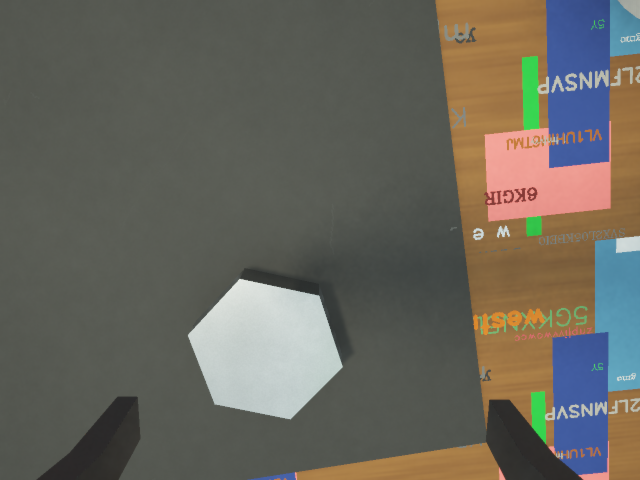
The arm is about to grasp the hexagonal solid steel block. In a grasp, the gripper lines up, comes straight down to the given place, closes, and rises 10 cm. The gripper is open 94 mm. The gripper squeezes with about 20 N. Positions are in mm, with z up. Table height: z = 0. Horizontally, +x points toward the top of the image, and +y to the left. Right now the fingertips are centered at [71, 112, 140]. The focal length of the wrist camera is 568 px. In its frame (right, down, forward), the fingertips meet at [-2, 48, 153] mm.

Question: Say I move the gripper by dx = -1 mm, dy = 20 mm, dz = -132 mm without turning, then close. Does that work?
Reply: No.

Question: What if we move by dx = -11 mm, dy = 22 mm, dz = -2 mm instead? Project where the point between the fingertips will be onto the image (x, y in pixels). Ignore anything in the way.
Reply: [233, 452]

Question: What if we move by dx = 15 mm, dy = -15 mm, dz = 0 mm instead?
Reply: [370, 366]
